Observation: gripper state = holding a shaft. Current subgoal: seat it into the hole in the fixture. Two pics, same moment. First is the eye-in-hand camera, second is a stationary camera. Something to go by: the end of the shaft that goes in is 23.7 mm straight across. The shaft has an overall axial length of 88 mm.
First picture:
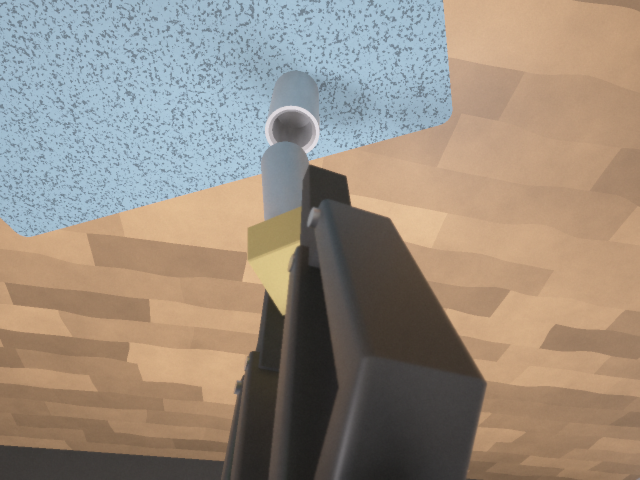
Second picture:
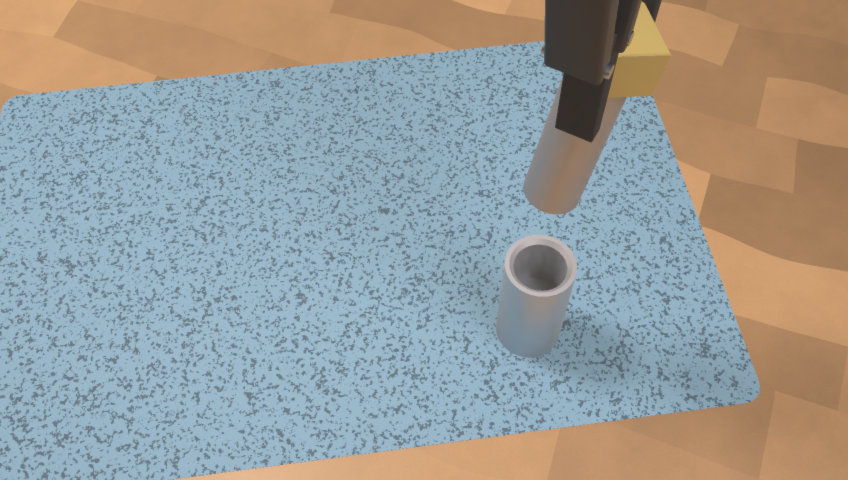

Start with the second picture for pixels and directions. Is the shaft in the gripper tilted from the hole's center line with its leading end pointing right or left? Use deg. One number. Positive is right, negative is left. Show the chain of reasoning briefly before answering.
Leading end at (550, 194)
30 mm back along its center line: (570, 145)
If it were straight, that would be at (559, 148)
The difference has a component of 10.4 px right
At about 2.66 px/mm, that's 10.4 / 2.66 = 3.9 mm
Its back end leans asin(3.9 / 30) = 7° that way, so its leading end points left
Answer: -7
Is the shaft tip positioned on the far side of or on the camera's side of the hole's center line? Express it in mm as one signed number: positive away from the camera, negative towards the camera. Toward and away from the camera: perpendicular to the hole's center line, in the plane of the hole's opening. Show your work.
The second picture: leading end at (550, 194), hole at (540, 265)
The first picture: leading end at (284, 162), hole at (292, 132)
Let g be the gap along the axis, d the offset away from the second picture's camera, and s the offset to the right in the second picture
s ≈ -2.0 mm
In the second picture it looks 29.0 mm out along the axis: 0.53 g + 0.85 d = 29.0
In the first picture it looks 15.1 mm out along the axis: 0.43 g - 0.9 d - 0.05 s = 15.1
Solving: g = 46.1 mm, d = 5.4 mm
Answer: 5.4
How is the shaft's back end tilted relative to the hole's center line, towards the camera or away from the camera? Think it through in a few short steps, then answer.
If it were straight, the shaft would be seen about 37° from end-on
It's seen about 42° from end-on
Its back end leans 42 - 37 = 5° away from the camera, so its leading end points towards the camera
Answer: Away
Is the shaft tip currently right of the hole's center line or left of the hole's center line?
Left
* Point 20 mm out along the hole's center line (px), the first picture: (290, 148)
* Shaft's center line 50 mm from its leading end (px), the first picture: (293, 214)
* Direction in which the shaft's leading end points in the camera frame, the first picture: [-0.15, -0.57, 0.81]
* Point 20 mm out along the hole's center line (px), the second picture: (545, 241)
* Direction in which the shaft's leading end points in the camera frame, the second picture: [-0.14, 0.58, 0.80]
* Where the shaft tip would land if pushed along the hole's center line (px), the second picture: (538, 254)
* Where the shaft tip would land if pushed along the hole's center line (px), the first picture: (289, 123)
